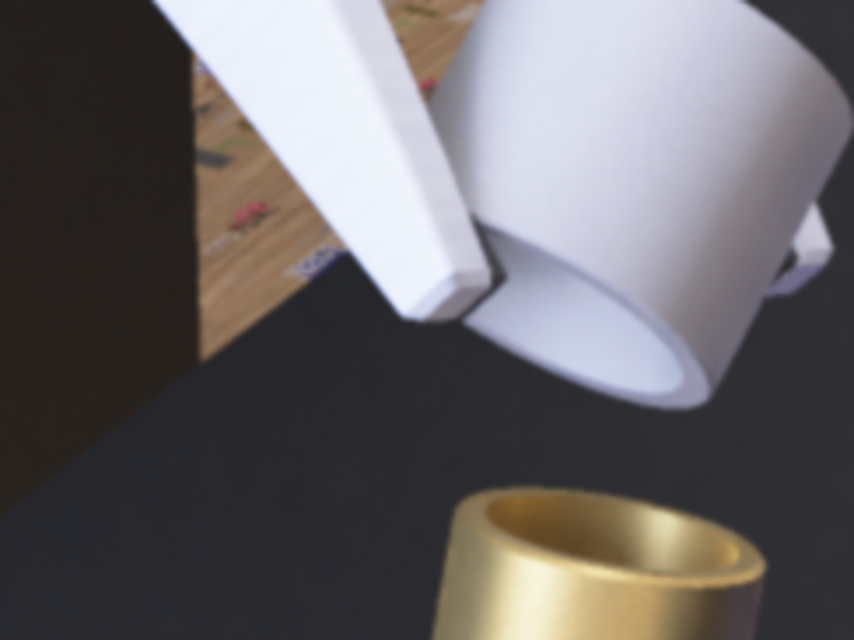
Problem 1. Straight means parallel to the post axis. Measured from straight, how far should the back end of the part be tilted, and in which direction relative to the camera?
28°, toward the camera
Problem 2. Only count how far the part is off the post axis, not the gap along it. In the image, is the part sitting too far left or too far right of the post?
Left
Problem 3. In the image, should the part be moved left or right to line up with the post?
Right
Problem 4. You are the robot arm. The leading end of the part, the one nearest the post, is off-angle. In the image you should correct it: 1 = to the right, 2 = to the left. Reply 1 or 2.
1
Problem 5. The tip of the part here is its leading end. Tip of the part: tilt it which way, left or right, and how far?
18° to the right
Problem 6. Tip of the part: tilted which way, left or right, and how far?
18° to the left
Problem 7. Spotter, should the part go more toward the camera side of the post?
Yes
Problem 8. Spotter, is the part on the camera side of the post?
No
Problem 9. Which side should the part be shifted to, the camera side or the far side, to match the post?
The camera side, 5 mm.
